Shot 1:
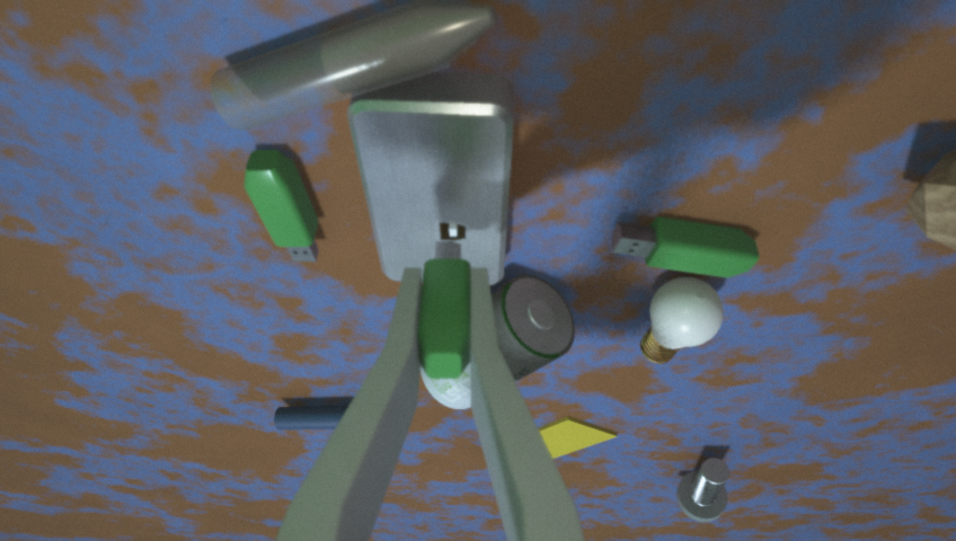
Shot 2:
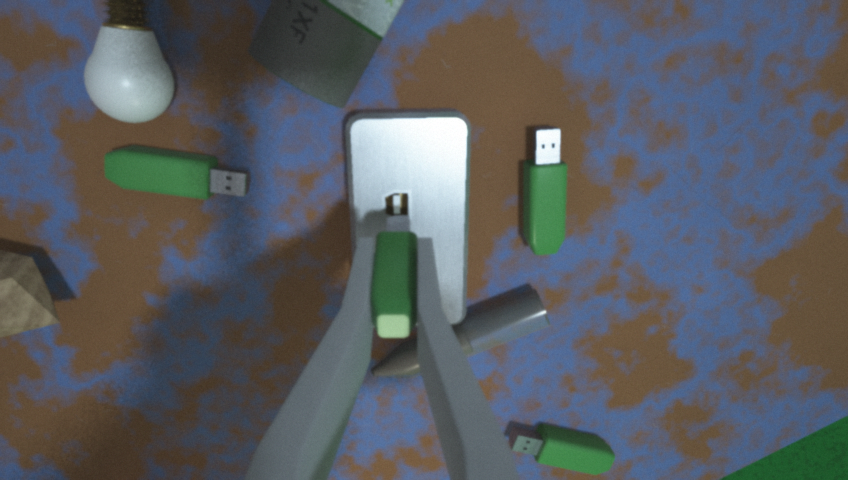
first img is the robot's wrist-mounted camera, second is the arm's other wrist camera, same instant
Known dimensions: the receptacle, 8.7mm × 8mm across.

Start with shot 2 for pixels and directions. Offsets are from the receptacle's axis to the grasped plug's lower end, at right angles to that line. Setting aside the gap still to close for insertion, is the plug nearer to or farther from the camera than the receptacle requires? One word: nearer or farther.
farther
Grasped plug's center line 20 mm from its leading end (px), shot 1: [446, 295]
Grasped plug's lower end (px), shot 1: [449, 251]
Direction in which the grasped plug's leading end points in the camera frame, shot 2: [0.00, -0.62, 0.79]
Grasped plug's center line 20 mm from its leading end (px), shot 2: [396, 263]
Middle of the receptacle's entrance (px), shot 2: [396, 205]
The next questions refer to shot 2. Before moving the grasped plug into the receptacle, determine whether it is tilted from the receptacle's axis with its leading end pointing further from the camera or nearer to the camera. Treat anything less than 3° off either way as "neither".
Nearer
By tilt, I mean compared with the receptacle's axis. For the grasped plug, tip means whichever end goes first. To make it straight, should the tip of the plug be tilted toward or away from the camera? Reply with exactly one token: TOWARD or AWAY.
AWAY
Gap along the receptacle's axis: 10.3 mm
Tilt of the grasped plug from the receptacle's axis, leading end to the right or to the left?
Right
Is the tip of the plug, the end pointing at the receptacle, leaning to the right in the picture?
Yes
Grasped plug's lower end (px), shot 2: [398, 224]
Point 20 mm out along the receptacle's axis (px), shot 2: [398, 223]
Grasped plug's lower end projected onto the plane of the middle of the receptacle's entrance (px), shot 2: [397, 215]
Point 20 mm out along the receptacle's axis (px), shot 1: [447, 286]
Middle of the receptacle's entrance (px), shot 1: [452, 231]
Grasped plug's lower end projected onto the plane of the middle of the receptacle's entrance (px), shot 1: [451, 224]
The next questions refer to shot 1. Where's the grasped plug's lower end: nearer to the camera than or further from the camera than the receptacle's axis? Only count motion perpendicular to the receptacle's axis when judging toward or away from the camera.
Nearer
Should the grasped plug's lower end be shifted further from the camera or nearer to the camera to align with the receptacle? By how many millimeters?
3.7 mm further
